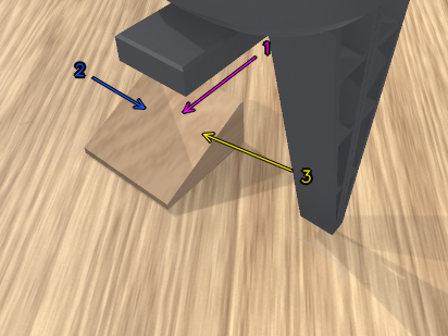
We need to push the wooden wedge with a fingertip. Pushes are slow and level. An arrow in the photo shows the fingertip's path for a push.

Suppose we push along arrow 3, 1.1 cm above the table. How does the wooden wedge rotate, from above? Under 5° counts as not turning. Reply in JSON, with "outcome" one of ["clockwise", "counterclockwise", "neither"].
{"outcome": "neither"}
